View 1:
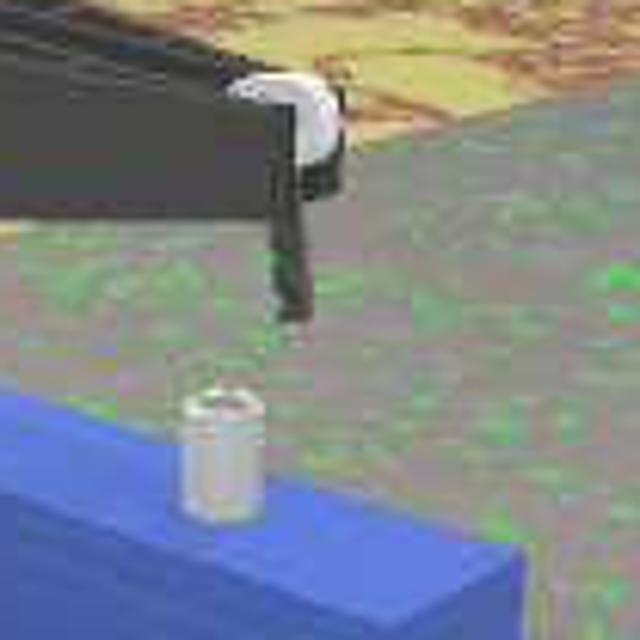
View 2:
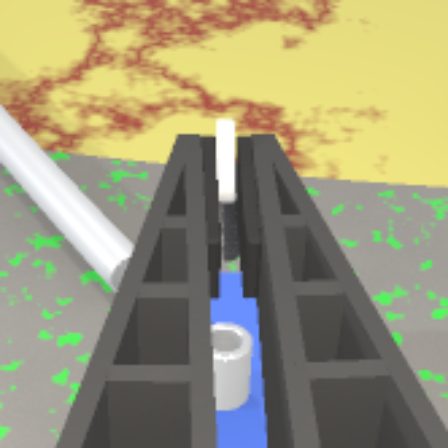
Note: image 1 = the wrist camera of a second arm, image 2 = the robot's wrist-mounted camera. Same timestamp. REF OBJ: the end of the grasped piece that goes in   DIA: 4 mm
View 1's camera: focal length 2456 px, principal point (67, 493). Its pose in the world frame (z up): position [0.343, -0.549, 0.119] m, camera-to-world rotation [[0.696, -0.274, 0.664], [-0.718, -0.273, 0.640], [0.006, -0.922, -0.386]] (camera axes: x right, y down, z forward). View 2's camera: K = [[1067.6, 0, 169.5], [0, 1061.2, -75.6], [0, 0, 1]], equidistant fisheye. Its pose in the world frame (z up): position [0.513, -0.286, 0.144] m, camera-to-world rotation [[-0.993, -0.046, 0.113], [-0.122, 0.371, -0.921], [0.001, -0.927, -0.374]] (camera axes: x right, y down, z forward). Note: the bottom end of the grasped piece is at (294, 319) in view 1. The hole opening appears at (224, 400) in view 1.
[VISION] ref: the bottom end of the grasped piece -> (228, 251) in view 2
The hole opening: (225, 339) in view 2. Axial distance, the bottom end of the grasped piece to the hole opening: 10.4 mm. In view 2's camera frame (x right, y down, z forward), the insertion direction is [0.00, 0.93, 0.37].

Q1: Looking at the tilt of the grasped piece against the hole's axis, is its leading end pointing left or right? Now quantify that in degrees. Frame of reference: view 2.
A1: Right, 2°
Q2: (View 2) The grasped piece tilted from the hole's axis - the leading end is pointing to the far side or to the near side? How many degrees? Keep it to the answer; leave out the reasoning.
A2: Far side, 10°
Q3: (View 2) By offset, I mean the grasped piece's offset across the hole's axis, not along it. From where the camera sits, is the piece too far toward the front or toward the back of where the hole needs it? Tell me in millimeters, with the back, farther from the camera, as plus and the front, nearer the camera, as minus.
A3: +8.1 mm
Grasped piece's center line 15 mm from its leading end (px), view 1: (282, 165)
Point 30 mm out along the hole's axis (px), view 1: (234, 107)
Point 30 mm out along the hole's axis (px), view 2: (231, 176)
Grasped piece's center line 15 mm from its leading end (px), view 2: (226, 182)
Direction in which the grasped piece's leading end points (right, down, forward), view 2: [0.05, 0.85, 0.53]
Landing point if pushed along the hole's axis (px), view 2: (226, 303)
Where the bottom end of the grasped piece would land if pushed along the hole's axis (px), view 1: (290, 419)
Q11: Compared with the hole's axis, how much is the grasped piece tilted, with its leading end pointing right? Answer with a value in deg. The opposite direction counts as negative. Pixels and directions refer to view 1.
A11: 7
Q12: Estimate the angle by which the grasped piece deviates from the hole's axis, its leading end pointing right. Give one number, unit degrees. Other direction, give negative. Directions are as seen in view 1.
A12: 7
